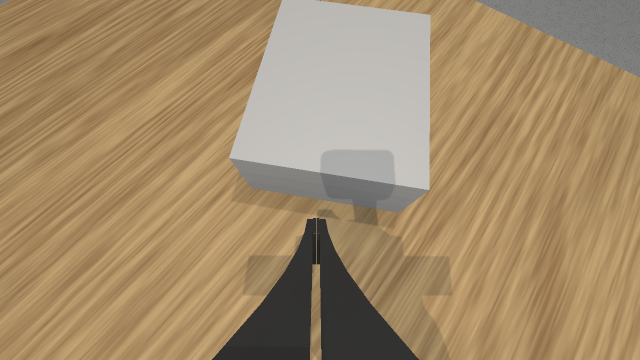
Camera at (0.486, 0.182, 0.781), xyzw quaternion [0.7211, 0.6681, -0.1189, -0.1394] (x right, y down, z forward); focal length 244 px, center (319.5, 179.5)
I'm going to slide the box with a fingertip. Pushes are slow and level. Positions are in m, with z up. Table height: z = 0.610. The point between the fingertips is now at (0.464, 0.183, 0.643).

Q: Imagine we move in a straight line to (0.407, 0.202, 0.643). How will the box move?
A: It slides along with almost no turn.
